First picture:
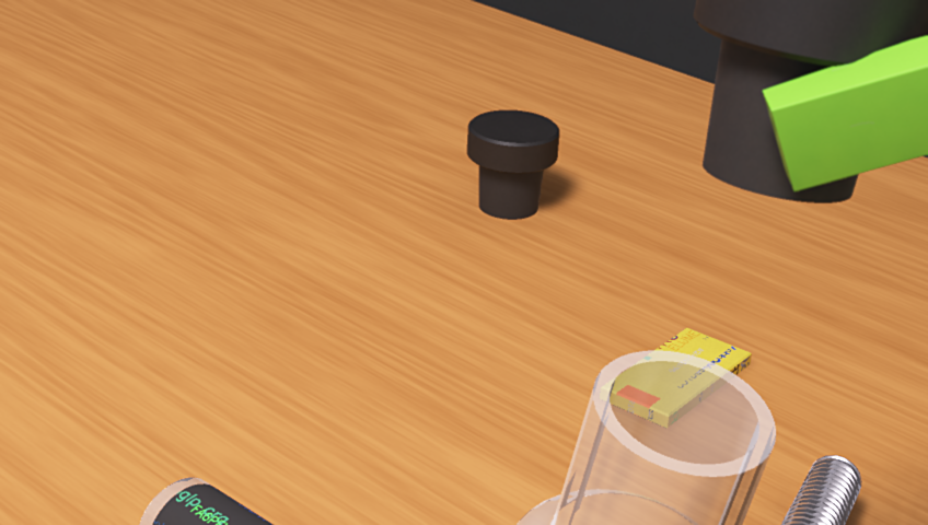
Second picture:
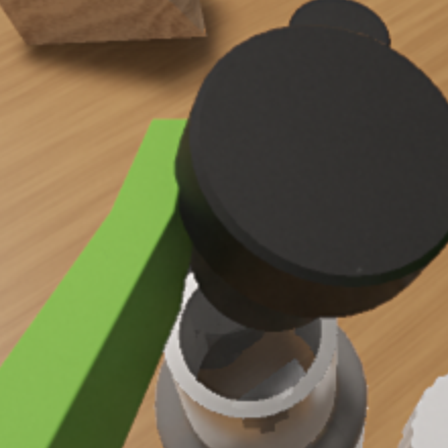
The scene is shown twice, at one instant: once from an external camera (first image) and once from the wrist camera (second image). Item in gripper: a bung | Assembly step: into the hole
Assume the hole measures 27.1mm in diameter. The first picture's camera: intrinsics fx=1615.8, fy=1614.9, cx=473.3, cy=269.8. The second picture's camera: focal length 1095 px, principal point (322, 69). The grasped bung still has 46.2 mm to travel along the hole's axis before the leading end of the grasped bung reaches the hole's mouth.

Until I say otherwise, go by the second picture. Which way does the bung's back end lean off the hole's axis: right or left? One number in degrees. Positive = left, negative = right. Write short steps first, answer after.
Leading end at (268, 252)
30 mm back along its center line: (324, 163)
If it were straight, that would be at (258, 159)
The difference has a component of 64.5 px right
At about 7.77 px/mm, that's 64.5 / 7.77 = 8.3 mm
Its back end leans asin(8.3 / 30) = 16° that way, so its leading end points left
=> -16
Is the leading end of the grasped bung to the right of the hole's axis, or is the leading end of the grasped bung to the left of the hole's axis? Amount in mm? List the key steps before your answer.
Leading end at (268, 252), hole at (250, 329)
Gap along the axis ≈ 46.2 mm
Pushed straight in, it lands at (278, 351)
Its miss has a component of 25.3 px right
Scale that way ≈ 5.34 px/mm
Offset = 25.3 / 5.34 = 4.7 mm
=> 4.7 mm right
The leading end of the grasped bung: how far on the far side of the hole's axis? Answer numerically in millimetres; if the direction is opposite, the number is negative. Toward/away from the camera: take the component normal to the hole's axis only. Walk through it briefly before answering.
The second picture: leading end at (268, 252), hole at (250, 329)
The first picture: leading end at (776, 178), hole at (684, 410)
Let g be the gap along the axis, d the offset away from the second picture's camera, and s the offset to the right in the second picture
s ≈ 4.7 mm
In the second picture it looks 10.6 mm out along the axis: 0.33 g + 0.94 d - 0.03 s = 10.6
In the first picture it looks 40.5 mm out along the axis: 0.79 g - 0.33 d + 0.52 s = 40.5
Solving: g = 46.2 mm, d = -4.8 mm
=> -4.8
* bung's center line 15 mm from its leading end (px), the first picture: (797, 89)
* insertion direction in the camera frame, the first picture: [-0.19, 0.80, 0.58]
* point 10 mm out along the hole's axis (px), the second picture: (247, 310)
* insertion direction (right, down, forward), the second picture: [0.00, 0.54, 0.84]
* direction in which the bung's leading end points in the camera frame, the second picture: [-0.28, 0.52, 0.81]
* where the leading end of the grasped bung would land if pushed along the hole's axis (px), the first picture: (701, 392)
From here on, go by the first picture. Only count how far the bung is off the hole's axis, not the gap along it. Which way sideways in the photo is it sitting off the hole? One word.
right
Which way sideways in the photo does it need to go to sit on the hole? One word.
left
